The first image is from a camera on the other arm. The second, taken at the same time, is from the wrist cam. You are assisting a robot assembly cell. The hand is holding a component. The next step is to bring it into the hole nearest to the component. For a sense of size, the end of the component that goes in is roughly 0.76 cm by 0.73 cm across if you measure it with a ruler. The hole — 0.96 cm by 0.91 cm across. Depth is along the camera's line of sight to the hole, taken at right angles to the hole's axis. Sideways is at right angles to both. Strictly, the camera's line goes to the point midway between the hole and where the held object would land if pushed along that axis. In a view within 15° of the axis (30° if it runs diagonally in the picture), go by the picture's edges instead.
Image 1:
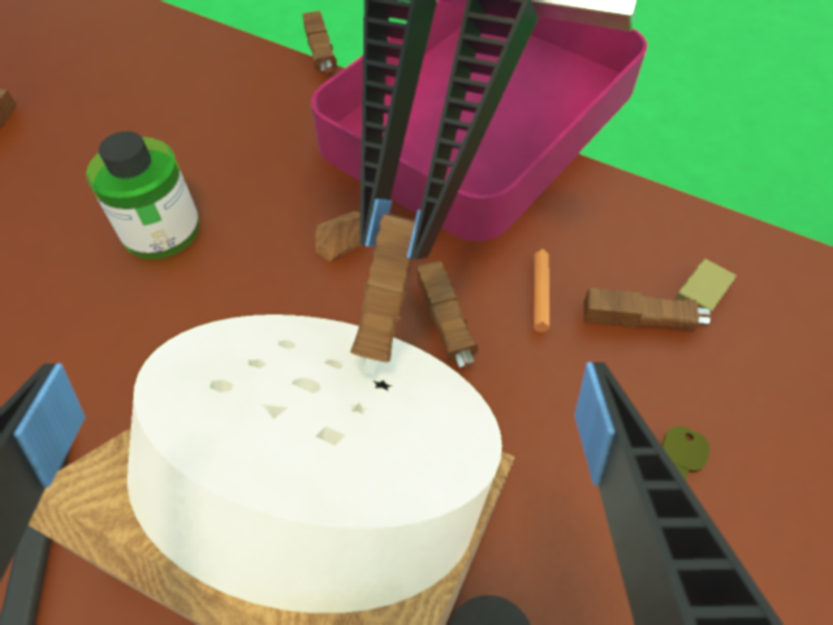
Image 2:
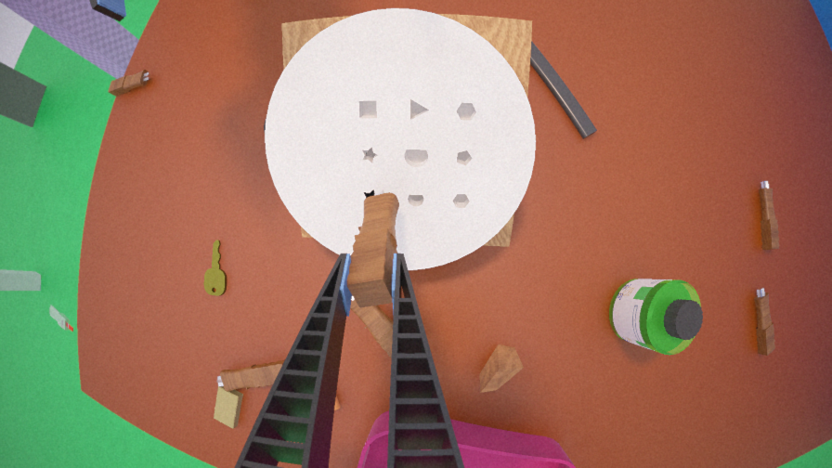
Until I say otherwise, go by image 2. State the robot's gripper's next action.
Tilt the component's back end 9 degrees left and 8 degrees towards the camera, pivoting on its tip. Turn it 15 degrees clockwise, as seen from its back end. Shift the component 0.0048 m left and 0.0057 m away from the camera. Then push it straight in.
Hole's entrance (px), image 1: (382, 385)
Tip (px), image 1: (366, 371)
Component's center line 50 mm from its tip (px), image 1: (394, 251)
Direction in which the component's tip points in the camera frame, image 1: [-0.23, 0.95, 0.21]
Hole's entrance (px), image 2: (371, 197)
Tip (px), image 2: (382, 195)
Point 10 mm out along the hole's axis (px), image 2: (367, 205)
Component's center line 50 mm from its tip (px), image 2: (373, 267)
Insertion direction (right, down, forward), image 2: [0.07, -0.47, 0.88]
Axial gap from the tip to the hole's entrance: 0.0048 m
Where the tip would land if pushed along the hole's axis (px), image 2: (384, 192)
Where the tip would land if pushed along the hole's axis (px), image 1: (364, 381)

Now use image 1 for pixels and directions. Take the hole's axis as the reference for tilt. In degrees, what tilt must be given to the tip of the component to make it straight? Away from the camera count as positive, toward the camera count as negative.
+11°
